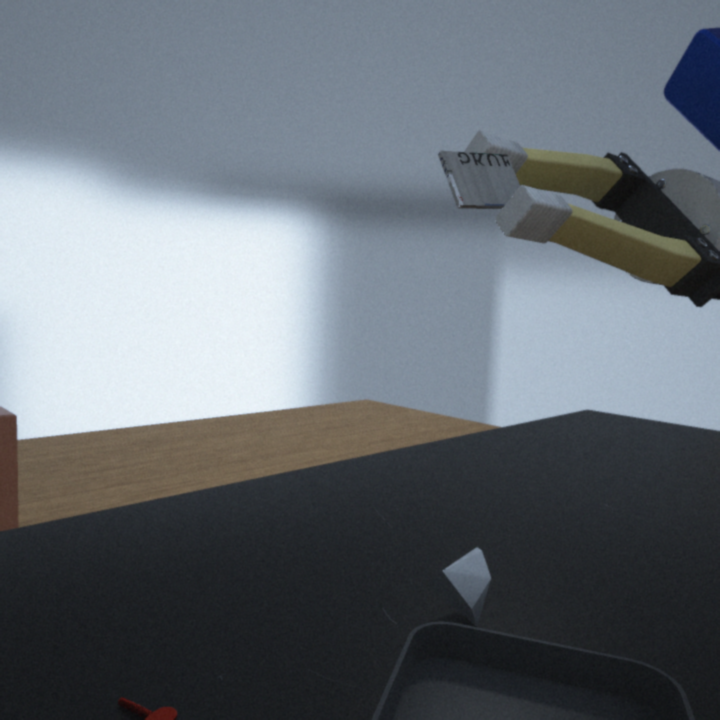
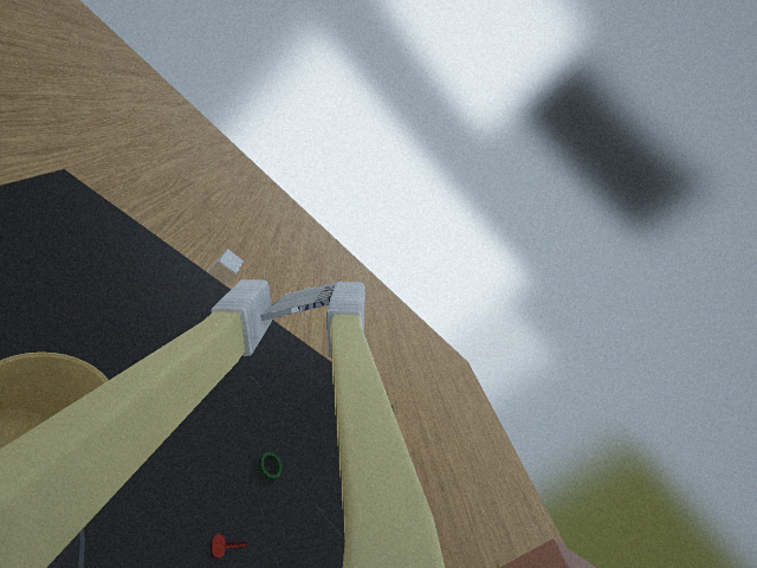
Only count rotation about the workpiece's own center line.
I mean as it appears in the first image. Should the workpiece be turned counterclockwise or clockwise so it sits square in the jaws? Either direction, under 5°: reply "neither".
counterclockwise
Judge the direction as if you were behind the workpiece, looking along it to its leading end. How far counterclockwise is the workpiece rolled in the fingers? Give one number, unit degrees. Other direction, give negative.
+15
